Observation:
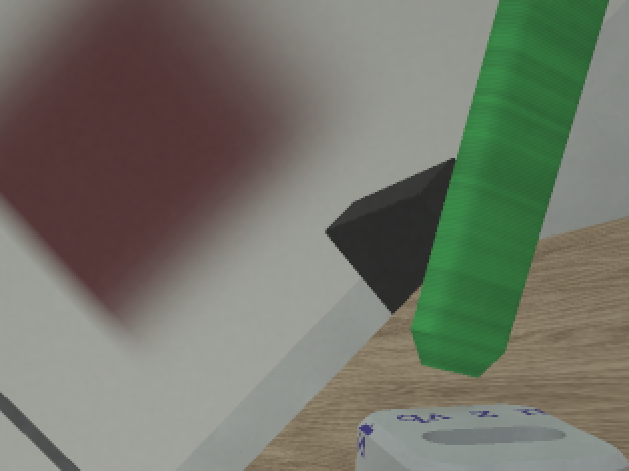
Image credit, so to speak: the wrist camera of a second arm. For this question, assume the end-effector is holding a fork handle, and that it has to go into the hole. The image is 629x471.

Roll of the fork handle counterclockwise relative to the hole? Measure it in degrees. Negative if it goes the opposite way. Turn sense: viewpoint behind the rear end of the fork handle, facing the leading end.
24.6
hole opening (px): x=493, y=435
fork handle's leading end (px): x=449, y=371
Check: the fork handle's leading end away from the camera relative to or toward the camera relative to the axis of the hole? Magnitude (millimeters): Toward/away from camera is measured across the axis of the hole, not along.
3.2 mm away
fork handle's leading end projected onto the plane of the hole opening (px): x=445, y=427
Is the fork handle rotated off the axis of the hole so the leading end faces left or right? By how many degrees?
11.2° left
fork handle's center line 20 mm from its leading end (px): x=494, y=214
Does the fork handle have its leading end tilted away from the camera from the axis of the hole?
no
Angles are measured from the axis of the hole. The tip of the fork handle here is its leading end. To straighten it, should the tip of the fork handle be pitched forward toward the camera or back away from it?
The tip should be pitched back away from the camera.
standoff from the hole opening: 7.5 mm
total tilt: 15.3°
